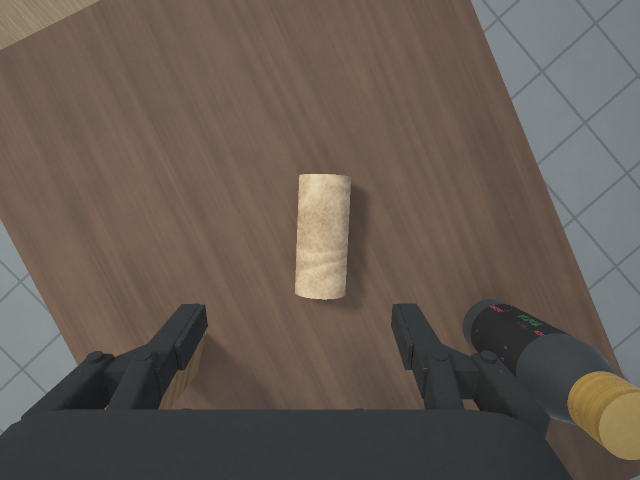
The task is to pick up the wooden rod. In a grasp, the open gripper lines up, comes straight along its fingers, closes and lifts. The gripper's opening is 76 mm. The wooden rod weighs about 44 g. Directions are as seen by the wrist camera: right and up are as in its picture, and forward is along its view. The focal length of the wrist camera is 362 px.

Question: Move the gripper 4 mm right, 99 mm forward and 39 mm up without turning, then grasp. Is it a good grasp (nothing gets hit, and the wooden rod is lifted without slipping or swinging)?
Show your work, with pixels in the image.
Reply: Open fingertips: (257, 228) and (368, 228)
Their height above the table: 12 mm
Way in: clear.
The fingers overlap it by 24 mm from their tips.
Width at the pads: 33 mm
Once gripped, the pads press on it head-on.
Weight: about 44 g
Center of mass: (322, 235)
The pads can hold that.
Answer: Yes
